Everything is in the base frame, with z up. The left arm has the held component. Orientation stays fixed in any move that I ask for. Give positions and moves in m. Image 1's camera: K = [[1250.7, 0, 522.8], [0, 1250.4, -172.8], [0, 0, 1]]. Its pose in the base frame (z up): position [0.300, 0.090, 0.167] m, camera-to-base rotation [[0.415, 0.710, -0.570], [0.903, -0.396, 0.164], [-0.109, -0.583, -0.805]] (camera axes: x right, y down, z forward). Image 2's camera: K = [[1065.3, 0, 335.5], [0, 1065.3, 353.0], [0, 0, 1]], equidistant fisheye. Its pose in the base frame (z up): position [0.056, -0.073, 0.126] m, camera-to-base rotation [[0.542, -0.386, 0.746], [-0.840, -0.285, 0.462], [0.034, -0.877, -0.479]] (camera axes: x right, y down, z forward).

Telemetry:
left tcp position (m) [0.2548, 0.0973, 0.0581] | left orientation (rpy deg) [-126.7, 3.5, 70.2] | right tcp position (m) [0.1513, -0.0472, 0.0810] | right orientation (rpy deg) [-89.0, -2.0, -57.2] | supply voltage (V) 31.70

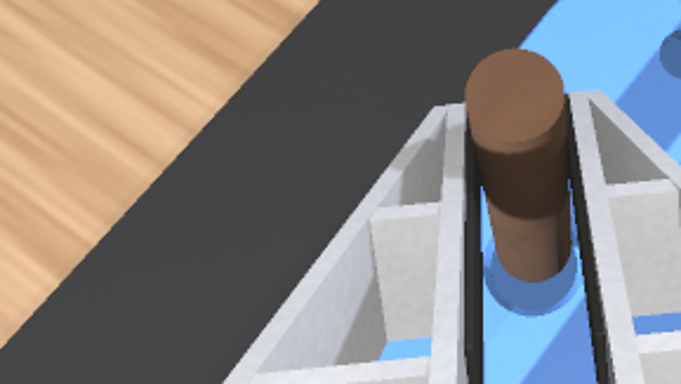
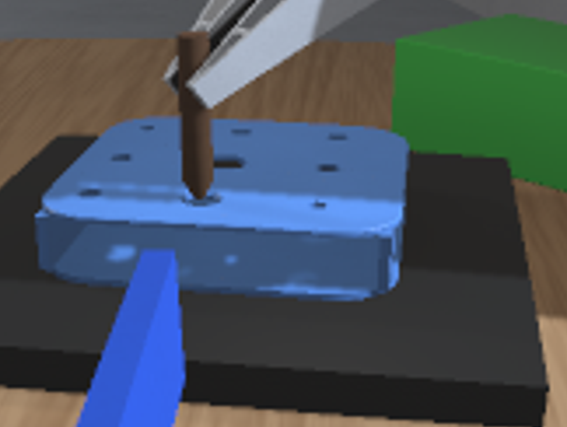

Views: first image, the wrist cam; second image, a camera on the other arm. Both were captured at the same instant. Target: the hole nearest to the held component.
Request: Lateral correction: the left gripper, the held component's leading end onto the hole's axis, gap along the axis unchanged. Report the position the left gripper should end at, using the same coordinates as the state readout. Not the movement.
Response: [0.2552, 0.0968, 0.0581]
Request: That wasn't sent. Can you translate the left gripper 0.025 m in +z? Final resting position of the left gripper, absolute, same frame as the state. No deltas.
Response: [0.2548, 0.0973, 0.0831]
